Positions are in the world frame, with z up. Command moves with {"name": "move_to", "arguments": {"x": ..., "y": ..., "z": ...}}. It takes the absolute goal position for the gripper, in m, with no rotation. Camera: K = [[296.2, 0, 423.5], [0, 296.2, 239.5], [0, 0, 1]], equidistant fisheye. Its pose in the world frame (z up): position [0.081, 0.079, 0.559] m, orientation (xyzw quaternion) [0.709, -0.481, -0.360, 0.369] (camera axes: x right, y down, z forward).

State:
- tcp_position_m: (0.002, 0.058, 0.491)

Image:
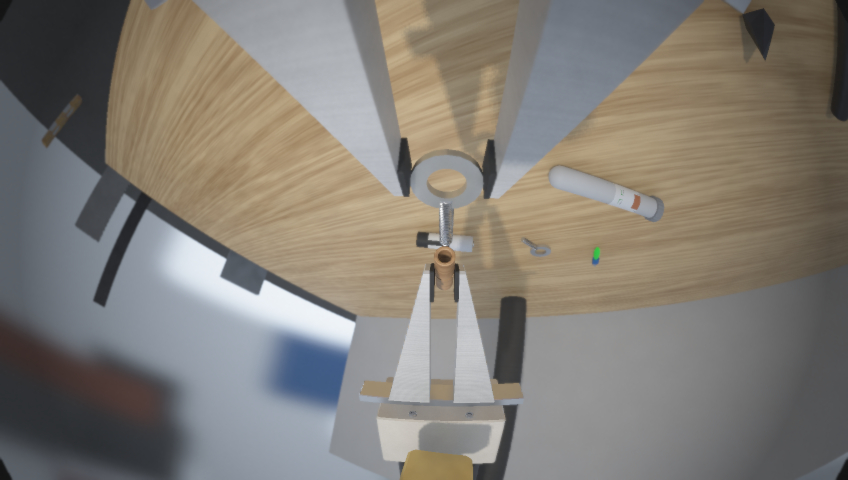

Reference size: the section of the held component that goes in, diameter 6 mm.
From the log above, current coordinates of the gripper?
(0.002, 0.058, 0.491)
